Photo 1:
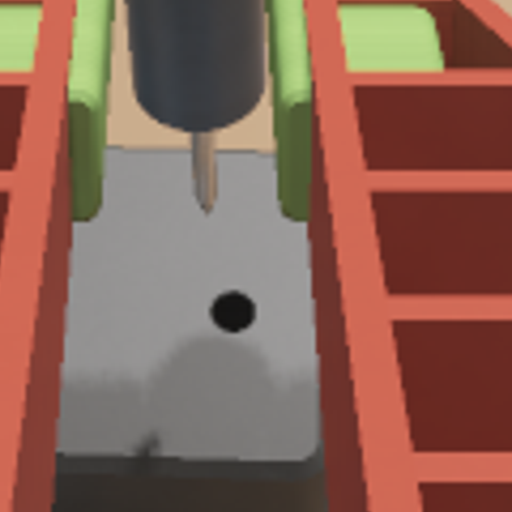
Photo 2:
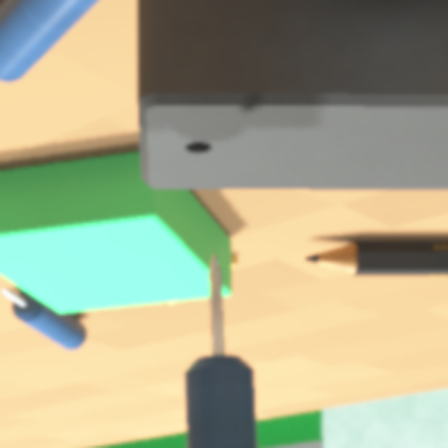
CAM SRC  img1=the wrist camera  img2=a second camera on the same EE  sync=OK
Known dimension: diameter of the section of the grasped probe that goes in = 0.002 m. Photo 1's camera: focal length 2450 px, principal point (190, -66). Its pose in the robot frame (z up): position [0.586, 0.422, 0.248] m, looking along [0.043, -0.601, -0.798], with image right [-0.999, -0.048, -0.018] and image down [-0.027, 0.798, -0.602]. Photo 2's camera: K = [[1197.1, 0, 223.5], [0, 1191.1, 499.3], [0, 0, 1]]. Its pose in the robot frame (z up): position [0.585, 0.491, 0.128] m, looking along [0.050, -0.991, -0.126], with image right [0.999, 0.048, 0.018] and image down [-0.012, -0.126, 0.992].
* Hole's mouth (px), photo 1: (233, 311)
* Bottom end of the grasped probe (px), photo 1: (207, 214)
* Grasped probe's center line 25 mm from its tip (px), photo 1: (195, 21)
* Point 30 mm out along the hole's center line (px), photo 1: (231, 132)
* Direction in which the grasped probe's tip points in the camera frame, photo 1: [0.04, 0.68, 0.73]
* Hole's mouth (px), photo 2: (198, 147)
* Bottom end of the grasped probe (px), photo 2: (214, 253)
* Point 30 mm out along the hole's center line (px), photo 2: (201, 338)
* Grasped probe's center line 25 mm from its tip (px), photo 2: (221, 417)
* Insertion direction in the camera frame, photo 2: [-0.02, -0.99, 0.13]
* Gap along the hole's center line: 16.7 mm
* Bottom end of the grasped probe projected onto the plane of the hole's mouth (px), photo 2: (212, 148)
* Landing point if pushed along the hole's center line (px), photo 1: (209, 309)
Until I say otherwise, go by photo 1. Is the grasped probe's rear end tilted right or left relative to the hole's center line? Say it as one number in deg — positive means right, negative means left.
-1
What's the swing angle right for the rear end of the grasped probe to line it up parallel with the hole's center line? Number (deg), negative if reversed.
1
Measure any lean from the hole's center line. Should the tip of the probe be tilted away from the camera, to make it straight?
Yes
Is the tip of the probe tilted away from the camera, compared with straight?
No
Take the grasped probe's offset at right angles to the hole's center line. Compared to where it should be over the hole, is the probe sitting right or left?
left
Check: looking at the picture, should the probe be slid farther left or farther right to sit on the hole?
Farther right
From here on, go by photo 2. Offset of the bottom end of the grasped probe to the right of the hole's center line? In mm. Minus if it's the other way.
2.1
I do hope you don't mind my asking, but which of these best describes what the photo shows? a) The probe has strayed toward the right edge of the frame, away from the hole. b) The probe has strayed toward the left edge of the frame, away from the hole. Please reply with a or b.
a
